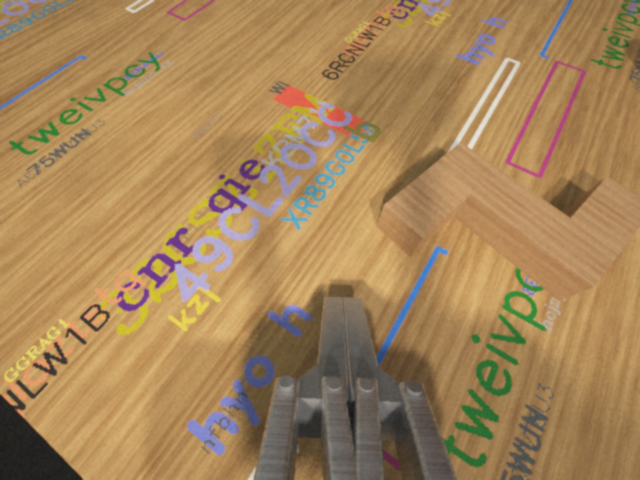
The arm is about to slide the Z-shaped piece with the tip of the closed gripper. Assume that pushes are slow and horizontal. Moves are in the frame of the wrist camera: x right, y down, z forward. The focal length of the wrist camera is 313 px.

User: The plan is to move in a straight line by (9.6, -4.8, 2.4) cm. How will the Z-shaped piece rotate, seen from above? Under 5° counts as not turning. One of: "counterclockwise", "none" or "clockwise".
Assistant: none
